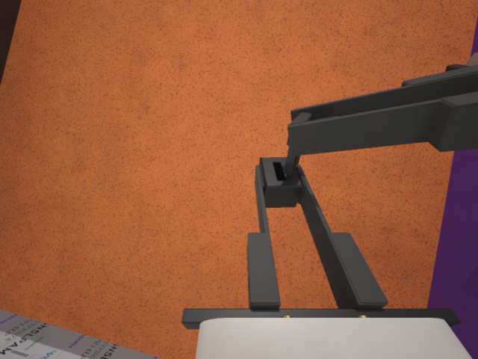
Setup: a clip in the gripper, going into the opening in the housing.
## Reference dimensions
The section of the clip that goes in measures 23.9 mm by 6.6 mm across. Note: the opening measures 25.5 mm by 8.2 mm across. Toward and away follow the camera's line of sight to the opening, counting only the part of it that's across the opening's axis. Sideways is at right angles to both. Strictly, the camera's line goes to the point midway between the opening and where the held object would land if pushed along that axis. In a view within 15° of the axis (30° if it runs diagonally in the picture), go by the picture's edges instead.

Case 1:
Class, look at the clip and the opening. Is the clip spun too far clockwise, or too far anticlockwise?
clockwise

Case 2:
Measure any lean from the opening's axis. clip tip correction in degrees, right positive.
-4

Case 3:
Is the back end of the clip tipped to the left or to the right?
left

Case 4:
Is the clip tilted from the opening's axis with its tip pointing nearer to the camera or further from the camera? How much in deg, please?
nearer, 7 degrees

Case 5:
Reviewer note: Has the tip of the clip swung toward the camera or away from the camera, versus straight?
The tip has swung 7° toward the camera.

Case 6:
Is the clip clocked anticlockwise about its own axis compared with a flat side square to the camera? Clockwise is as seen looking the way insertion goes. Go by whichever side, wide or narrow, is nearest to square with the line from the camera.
no

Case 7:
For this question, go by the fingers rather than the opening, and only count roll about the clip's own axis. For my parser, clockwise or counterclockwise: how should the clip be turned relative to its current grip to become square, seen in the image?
counterclockwise

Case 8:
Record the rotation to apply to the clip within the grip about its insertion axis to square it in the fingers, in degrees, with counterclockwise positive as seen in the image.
+15°

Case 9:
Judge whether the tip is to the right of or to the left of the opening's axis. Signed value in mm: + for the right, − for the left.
10.2

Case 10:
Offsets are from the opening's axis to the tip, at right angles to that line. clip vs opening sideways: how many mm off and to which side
10.2 mm, right
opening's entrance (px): (279, 170)
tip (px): (291, 168)
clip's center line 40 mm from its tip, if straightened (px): (303, 129)
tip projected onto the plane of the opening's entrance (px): (290, 170)
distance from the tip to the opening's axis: 10.8 mm
